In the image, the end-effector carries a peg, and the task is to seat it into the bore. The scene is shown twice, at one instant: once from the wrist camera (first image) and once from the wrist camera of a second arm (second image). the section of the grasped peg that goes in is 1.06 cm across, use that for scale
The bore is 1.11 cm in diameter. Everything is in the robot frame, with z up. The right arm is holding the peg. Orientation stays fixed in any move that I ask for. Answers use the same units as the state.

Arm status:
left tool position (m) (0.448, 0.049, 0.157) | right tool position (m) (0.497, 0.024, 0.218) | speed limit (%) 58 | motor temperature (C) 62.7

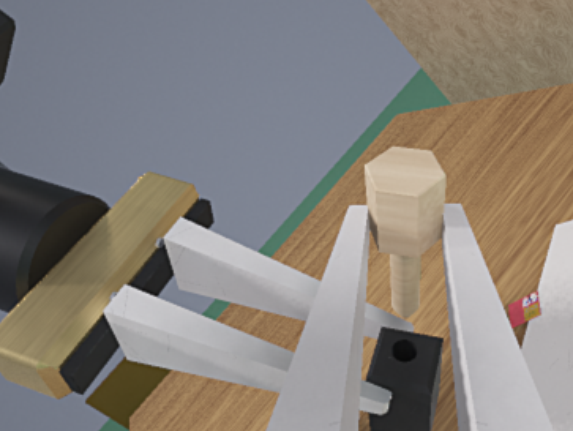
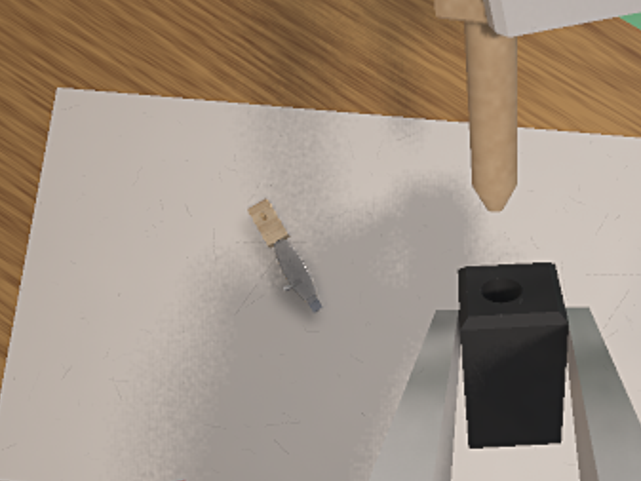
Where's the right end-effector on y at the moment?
0.024 m
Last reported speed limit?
58%
